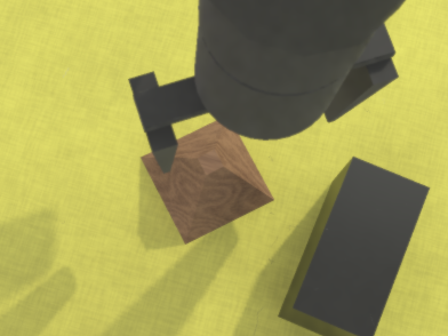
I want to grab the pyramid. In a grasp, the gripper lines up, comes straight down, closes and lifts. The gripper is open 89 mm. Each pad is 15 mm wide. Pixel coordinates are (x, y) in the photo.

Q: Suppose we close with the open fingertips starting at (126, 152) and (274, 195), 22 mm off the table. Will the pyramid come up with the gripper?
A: No
